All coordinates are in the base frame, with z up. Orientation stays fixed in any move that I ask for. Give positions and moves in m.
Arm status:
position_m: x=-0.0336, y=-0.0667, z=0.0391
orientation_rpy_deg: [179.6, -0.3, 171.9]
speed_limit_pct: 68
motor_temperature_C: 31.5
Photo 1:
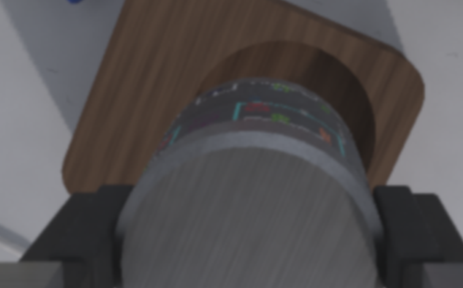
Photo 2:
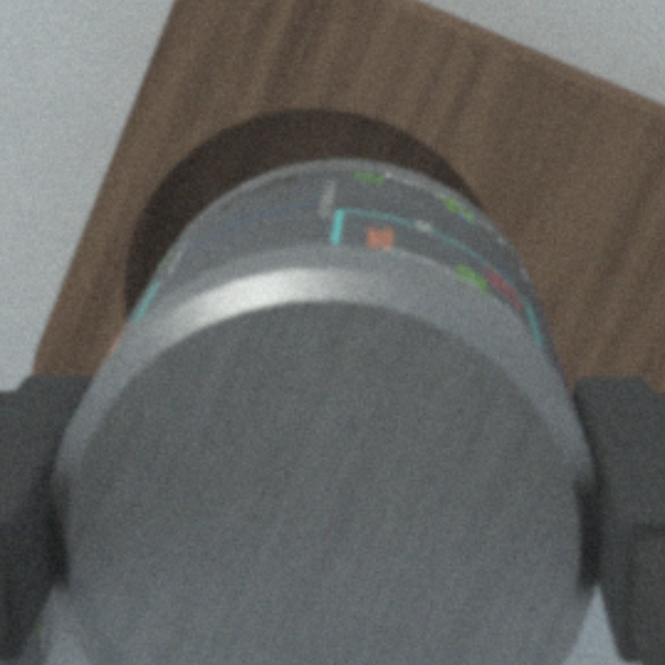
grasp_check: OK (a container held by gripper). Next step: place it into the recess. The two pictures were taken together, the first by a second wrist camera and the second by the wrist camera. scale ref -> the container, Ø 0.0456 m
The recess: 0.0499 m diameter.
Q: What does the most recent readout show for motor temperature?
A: 31.5 C
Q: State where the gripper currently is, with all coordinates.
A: x=-0.0336, y=-0.0667, z=0.0391
